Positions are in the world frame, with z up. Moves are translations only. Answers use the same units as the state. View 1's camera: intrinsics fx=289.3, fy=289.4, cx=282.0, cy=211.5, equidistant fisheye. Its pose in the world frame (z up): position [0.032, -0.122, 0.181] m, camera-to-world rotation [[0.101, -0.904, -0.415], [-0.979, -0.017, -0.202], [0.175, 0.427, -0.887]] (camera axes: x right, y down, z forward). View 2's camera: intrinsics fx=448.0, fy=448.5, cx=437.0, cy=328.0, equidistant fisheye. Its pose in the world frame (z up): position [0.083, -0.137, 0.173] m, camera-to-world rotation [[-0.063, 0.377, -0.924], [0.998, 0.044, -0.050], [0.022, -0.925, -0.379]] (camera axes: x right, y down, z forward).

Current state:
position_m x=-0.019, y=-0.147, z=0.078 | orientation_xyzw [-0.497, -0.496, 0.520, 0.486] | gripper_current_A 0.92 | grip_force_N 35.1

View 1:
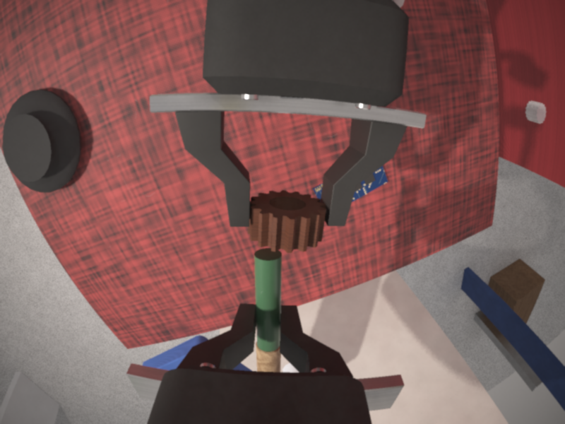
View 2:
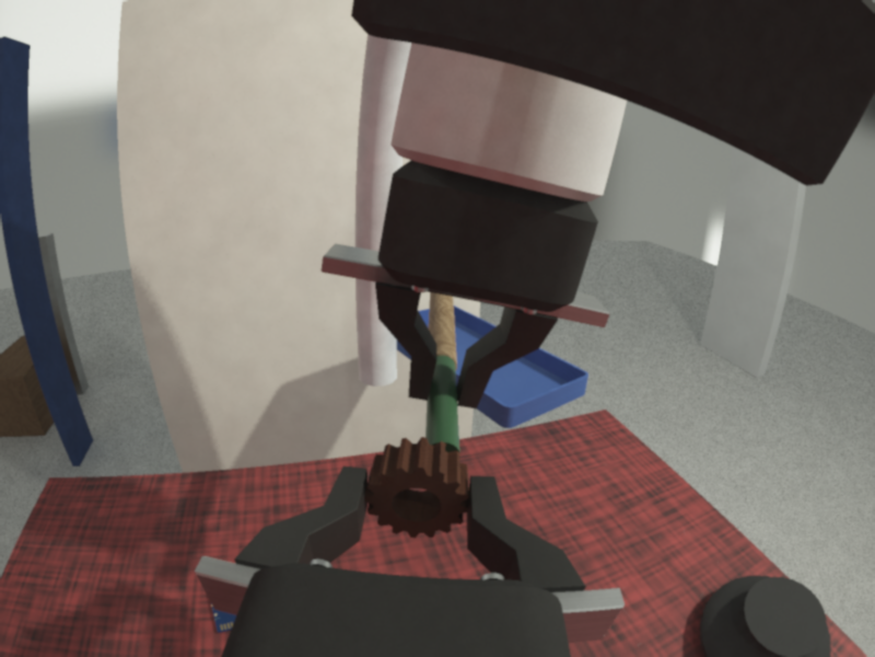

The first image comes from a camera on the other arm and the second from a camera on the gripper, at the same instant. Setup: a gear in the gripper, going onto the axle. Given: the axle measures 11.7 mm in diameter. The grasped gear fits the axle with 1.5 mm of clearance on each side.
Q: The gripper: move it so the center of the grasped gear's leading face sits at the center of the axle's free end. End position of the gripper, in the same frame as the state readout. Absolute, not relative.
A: x=-0.028, y=-0.140, z=0.079
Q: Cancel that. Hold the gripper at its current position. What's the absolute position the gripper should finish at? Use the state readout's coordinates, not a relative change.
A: x=-0.019, y=-0.147, z=0.078
